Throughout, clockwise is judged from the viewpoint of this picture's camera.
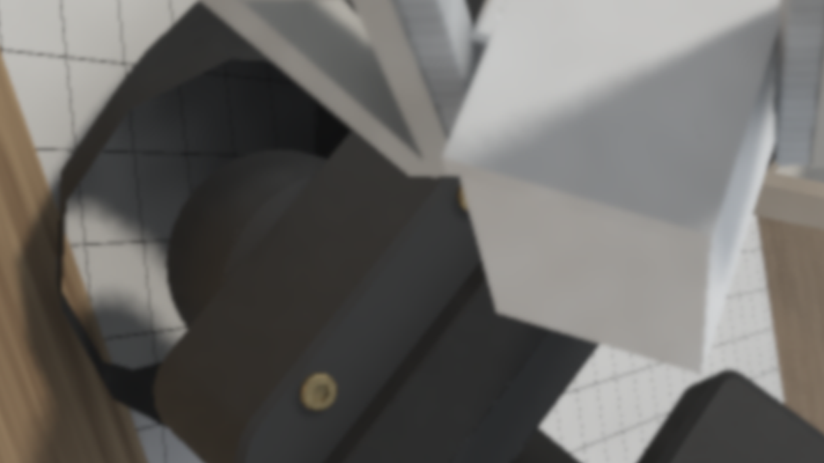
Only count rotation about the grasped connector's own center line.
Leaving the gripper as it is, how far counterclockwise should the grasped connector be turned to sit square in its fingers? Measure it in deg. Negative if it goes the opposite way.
18
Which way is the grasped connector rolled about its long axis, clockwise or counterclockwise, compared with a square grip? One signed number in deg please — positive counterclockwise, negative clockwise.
-18
